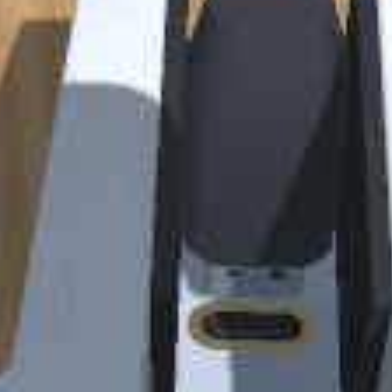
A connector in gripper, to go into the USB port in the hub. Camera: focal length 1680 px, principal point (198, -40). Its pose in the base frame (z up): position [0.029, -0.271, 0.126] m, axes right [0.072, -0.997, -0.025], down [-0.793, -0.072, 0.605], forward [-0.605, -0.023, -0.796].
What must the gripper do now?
It's lined up and straight, so push it straight in.
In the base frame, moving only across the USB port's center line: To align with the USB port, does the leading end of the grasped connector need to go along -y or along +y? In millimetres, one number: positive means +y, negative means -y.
0.0
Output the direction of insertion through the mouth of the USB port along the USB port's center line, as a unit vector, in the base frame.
[-1.00, -0.05, 0.00]
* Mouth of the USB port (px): (251, 326)
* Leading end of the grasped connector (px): (254, 289)
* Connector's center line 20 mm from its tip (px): (264, 114)
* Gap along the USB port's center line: 4.8 mm
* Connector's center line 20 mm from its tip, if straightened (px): (264, 114)
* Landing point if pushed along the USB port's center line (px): (251, 326)
